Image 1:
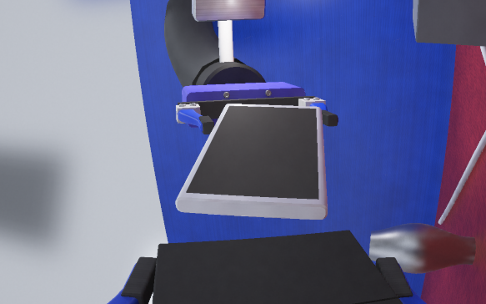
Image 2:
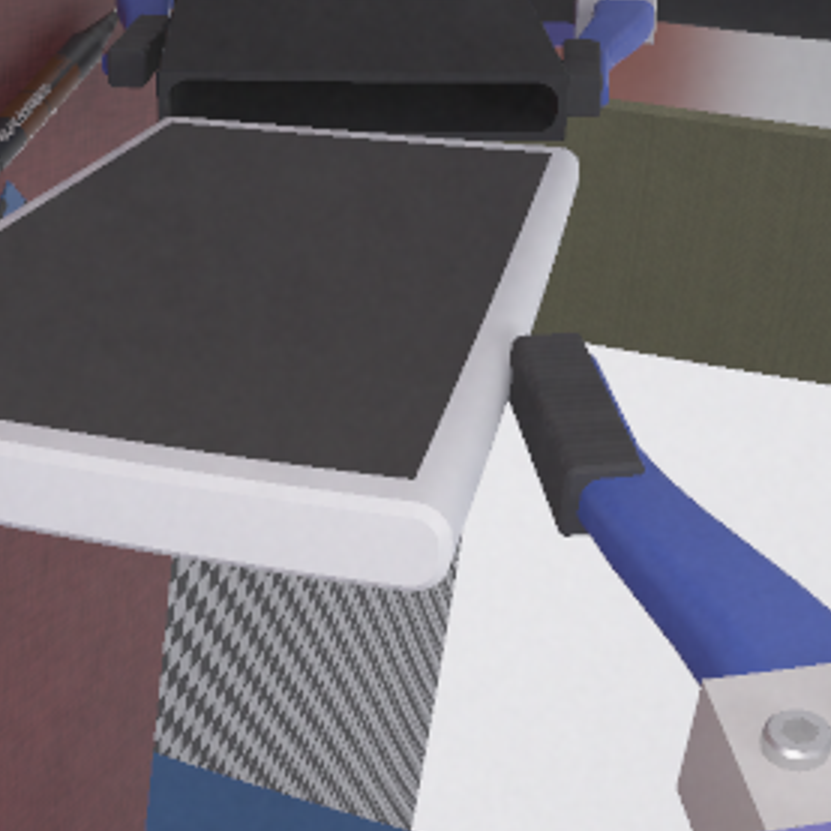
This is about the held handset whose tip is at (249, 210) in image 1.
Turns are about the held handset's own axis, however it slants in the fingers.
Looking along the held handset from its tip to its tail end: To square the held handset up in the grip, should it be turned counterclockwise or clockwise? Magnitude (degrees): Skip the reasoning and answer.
clockwise, 2 degrees
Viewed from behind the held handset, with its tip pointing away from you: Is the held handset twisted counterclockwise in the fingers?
no
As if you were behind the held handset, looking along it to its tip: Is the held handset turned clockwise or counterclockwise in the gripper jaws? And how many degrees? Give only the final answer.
clockwise, 2 degrees
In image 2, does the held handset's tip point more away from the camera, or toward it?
away
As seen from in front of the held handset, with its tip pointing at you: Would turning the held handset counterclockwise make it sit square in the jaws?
no
